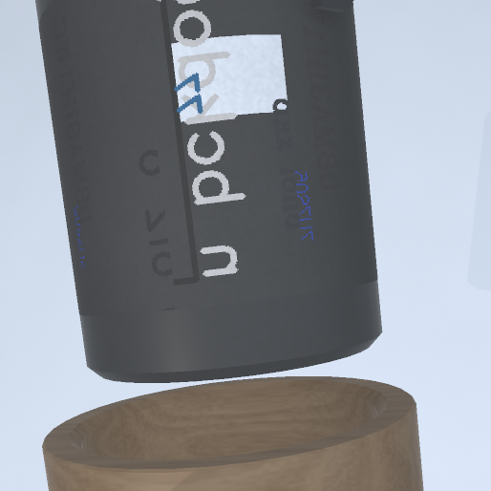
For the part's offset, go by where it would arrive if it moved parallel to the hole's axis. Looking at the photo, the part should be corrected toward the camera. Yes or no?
No
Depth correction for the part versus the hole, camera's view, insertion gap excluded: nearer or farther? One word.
farther
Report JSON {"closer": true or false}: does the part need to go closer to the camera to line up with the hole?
{"closer": false}
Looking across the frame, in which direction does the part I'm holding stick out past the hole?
To the right.
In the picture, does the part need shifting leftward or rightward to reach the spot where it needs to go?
It needs shifting leftward.
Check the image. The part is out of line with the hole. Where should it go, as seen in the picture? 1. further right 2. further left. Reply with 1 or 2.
2
